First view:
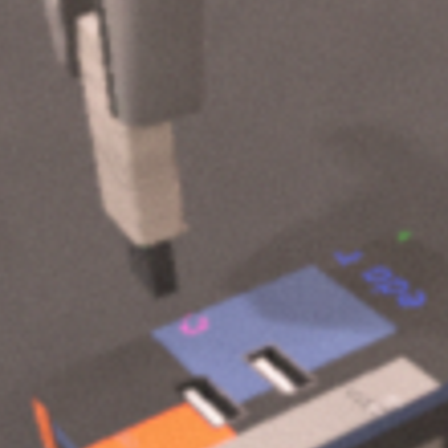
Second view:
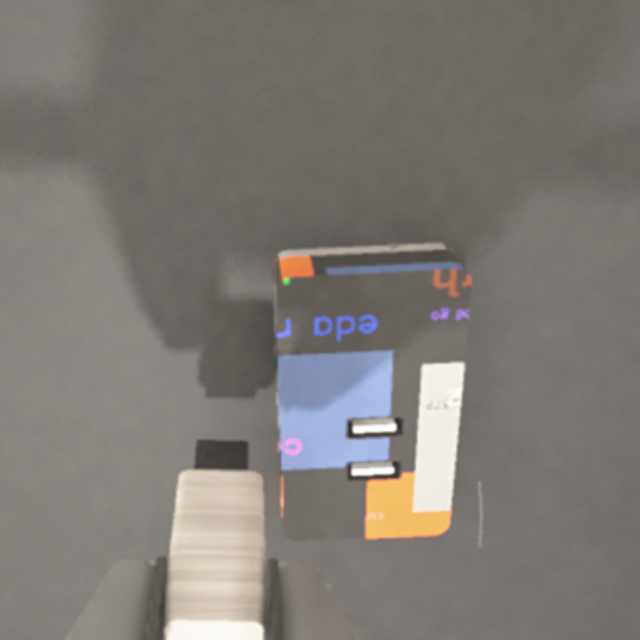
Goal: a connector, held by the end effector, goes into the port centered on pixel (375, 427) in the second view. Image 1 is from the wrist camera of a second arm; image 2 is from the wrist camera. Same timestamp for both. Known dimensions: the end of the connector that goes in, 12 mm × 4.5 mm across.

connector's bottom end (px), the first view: [154, 280]
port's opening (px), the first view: [278, 369]
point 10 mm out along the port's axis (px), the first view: [272, 315]
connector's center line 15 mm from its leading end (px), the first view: [141, 204]
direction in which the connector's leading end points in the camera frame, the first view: [0.00, 0.82, 0.58]
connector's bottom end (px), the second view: [222, 447]
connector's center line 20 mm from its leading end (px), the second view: [219, 514]
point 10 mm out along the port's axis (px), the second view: [384, 458]
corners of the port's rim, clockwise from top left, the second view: [348, 420], [403, 417], [402, 435], [347, 437]
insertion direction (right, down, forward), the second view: [-0.02, -0.39, 0.92]
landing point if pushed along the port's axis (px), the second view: [222, 446]
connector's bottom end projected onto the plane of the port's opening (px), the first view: [154, 281]
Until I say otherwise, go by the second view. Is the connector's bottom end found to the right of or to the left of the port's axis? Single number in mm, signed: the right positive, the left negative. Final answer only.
-36
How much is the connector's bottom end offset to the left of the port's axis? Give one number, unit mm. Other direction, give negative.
36
